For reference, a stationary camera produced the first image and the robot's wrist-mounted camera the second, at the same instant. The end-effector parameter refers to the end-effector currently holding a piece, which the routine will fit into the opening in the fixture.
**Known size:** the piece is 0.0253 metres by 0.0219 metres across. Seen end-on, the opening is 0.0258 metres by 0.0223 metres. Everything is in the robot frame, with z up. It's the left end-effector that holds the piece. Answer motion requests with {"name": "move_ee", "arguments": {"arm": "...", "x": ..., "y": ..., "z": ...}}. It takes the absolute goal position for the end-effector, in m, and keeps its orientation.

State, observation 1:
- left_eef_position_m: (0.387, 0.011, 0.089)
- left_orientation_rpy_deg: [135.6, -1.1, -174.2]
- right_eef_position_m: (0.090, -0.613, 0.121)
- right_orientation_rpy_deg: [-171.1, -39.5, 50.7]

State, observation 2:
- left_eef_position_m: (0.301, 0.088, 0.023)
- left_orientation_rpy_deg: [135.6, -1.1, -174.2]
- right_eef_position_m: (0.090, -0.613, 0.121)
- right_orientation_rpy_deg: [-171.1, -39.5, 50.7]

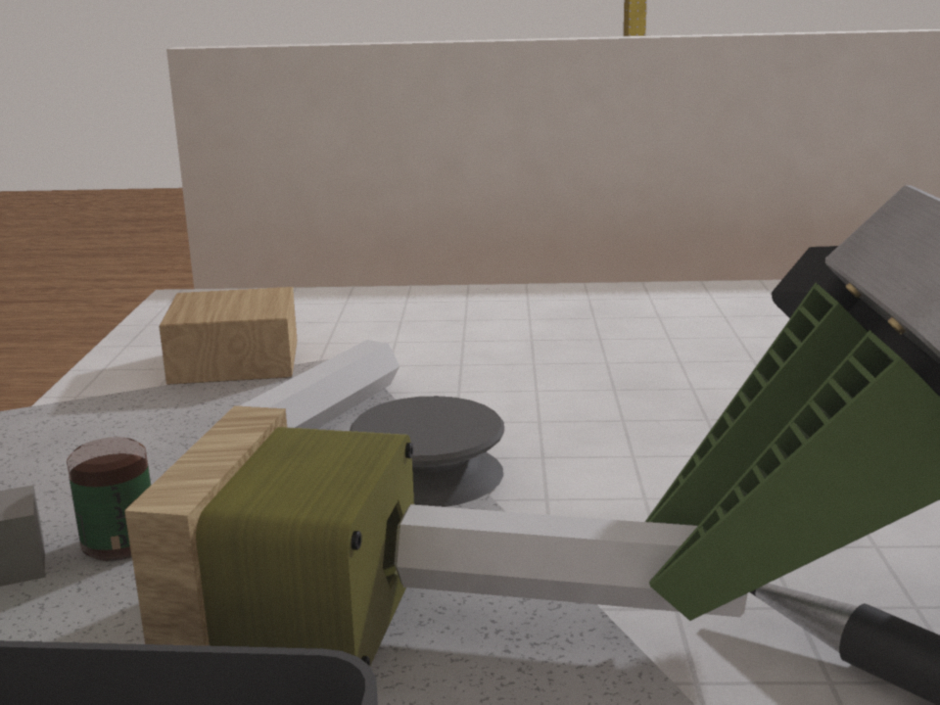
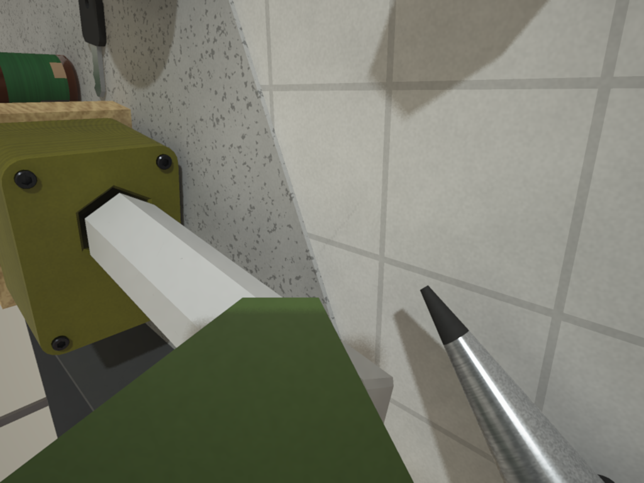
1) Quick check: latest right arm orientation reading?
[-171.1, -39.5, 50.7]

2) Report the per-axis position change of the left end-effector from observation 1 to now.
(-0.086, 0.077, -0.066)

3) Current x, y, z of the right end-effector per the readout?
(0.090, -0.613, 0.121)
